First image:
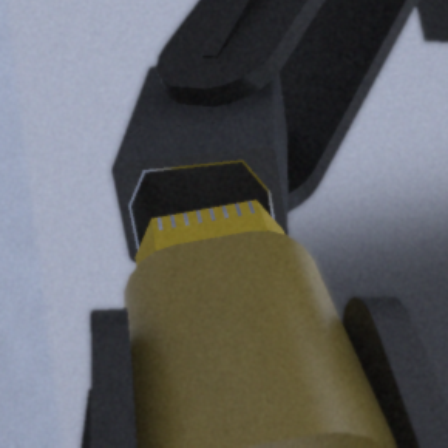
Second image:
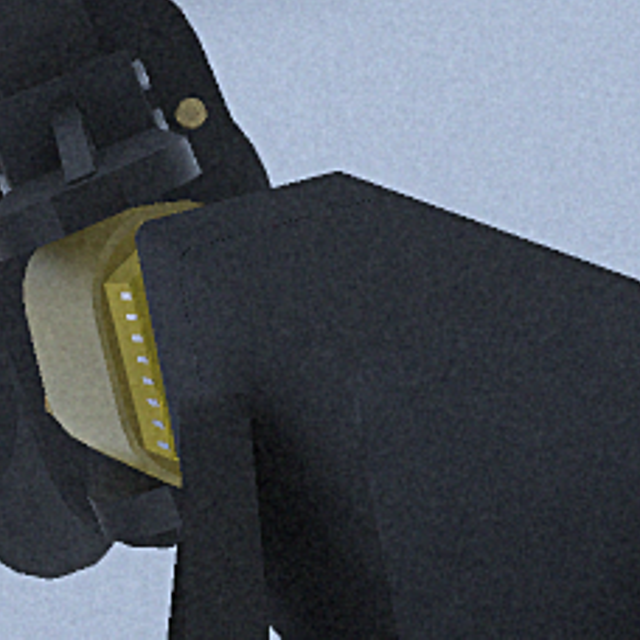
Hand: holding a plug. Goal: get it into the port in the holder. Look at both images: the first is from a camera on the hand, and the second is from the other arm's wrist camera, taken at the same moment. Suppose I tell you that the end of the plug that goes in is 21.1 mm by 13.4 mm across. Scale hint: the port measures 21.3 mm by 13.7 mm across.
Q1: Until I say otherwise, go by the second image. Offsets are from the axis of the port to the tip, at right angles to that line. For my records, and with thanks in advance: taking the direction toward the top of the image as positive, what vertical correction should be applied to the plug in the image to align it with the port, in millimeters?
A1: +2.5 mm
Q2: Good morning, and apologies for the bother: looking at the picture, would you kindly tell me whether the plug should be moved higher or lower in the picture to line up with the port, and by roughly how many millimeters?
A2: Higher, by 2.5 mm
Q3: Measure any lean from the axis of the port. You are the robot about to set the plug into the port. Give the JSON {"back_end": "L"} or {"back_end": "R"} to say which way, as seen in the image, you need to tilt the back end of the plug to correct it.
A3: {"back_end": "L"}
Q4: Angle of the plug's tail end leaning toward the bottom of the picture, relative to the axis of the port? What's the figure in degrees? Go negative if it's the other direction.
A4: 11
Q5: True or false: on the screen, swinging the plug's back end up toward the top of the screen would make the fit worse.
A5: False
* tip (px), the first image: [210, 251]
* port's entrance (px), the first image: [200, 207]
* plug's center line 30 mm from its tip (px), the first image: [243, 383]
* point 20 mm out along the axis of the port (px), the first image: [188, 278]
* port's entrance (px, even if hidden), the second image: [273, 356]
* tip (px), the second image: [227, 348]
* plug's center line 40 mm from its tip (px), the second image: [125, 334]
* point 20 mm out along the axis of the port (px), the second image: [198, 302]
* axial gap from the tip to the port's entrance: 13.3 mm
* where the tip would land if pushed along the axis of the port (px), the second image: [280, 387]
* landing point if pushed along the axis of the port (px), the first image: [216, 205]
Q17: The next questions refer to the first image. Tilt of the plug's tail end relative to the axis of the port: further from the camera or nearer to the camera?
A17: nearer
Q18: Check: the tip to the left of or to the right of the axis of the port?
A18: right
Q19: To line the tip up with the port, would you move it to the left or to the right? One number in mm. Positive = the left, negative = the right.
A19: 2.4
